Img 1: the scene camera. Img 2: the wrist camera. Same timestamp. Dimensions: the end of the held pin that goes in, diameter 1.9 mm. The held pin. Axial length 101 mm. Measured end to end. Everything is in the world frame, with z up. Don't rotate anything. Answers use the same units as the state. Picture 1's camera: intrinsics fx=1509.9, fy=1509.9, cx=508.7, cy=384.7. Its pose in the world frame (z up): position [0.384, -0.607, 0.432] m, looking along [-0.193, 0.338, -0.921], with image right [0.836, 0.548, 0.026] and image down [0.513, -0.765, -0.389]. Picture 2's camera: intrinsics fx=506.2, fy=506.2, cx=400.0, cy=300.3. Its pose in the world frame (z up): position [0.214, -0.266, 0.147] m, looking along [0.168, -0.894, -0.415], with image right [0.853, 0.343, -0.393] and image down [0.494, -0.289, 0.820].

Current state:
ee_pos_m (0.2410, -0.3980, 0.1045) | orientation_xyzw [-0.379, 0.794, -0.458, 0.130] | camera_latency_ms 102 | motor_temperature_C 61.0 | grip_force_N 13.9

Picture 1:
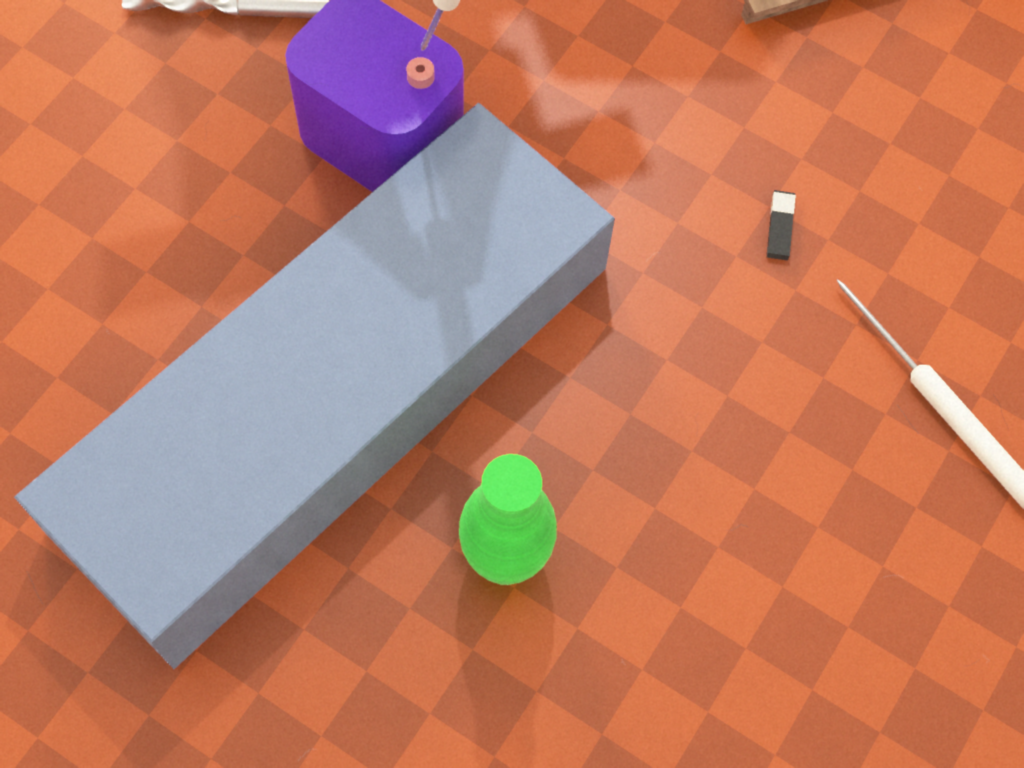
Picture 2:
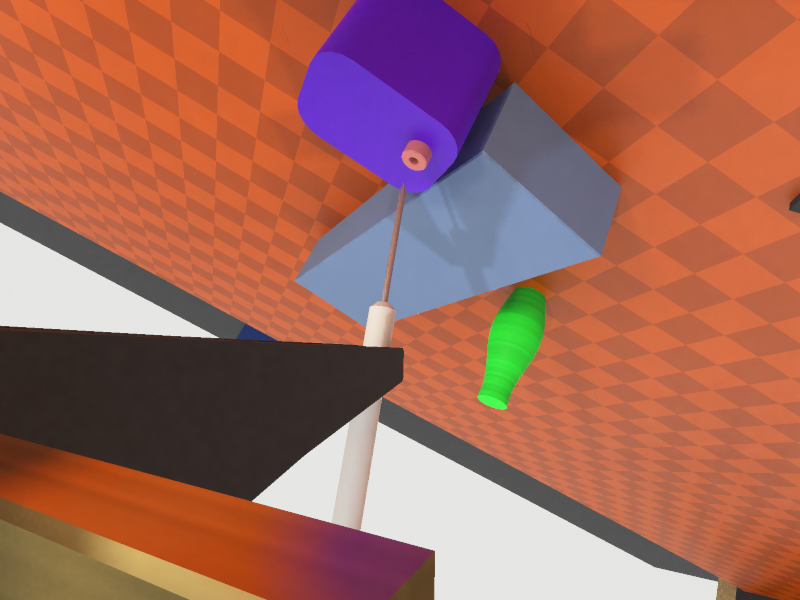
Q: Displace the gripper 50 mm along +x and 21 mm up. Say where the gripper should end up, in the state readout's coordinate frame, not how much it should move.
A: (0.2910, -0.3980, 0.1255)
